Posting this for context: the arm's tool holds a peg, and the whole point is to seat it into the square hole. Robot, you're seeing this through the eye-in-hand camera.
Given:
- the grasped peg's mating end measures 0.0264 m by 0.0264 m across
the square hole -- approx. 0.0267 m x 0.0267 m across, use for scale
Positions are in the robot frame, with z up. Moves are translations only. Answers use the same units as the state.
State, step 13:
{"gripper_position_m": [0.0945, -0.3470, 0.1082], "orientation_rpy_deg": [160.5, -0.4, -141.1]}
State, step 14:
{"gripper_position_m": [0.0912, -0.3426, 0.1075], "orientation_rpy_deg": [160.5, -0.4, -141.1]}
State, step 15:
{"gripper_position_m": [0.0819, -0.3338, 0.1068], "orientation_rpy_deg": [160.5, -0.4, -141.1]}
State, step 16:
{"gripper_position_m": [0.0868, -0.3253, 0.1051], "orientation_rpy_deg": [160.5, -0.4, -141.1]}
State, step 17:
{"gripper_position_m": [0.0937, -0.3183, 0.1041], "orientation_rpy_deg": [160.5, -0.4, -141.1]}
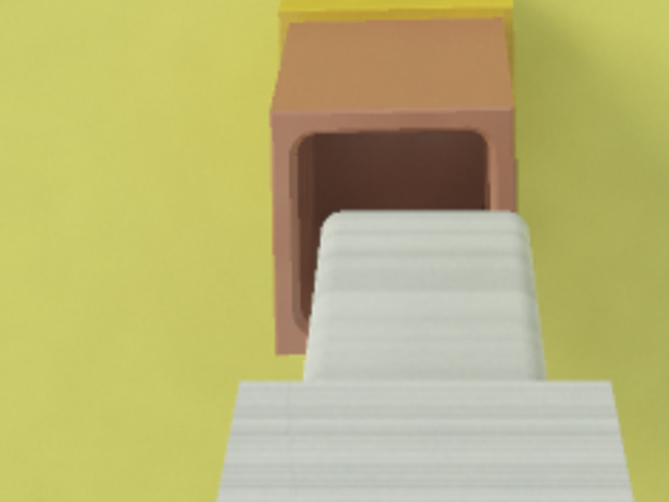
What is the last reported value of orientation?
[160.5, -0.4, -141.1]
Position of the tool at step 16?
[0.0868, -0.3253, 0.1051]
